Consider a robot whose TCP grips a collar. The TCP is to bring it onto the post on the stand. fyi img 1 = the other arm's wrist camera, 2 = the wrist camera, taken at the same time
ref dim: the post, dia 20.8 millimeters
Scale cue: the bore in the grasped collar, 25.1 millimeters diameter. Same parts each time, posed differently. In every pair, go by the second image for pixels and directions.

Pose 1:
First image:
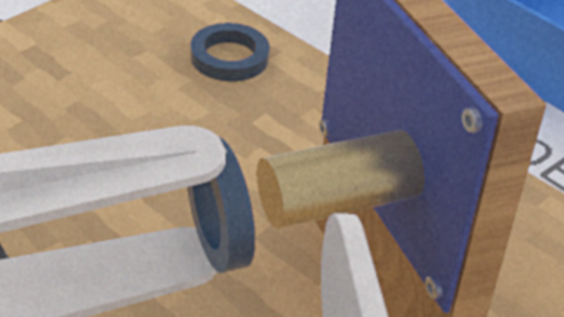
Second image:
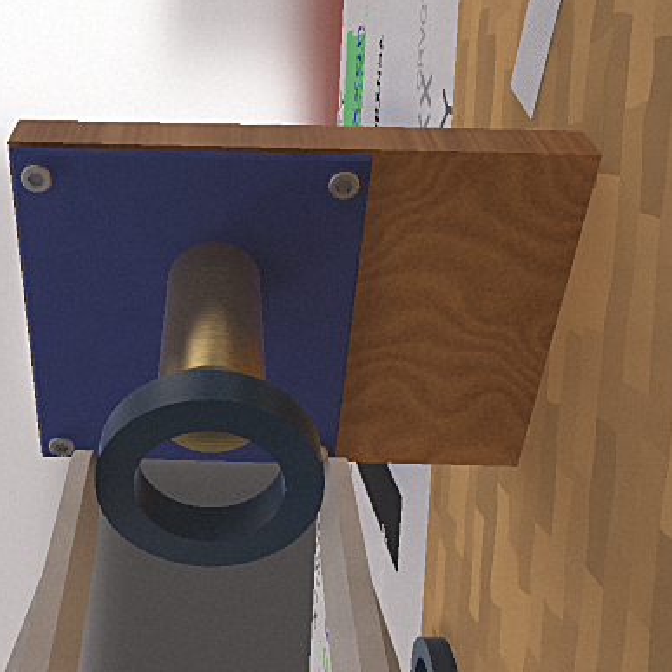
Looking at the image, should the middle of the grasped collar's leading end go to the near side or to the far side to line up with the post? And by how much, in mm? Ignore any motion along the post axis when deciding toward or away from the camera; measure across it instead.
0.0 mm

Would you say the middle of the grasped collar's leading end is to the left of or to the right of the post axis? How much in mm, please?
0.0 mm
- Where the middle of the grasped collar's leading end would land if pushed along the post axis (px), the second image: (211, 410)

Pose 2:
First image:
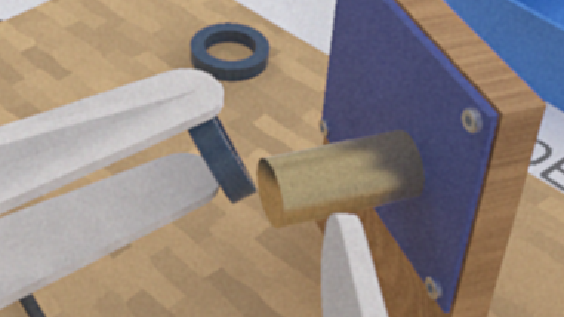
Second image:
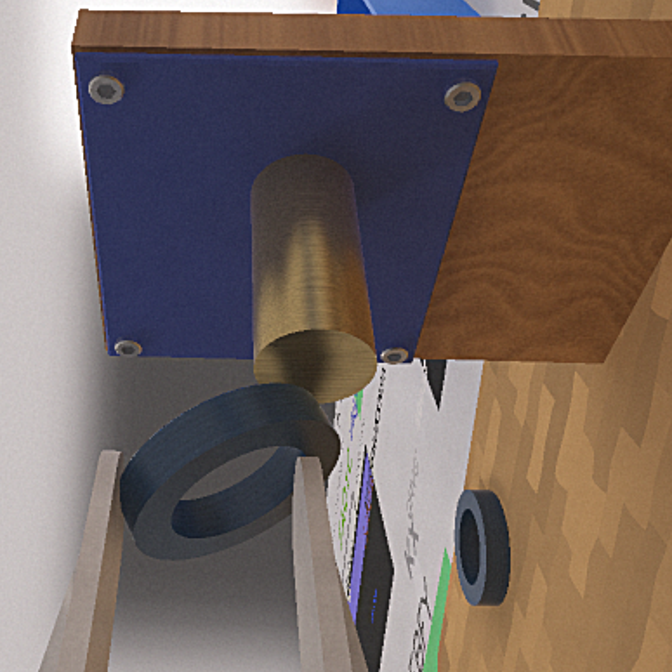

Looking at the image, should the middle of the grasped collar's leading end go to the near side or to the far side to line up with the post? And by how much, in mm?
10.7 mm to the near side

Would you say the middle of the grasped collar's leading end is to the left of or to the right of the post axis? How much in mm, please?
16.4 mm left
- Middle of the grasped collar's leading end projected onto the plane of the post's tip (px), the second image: (221, 406)
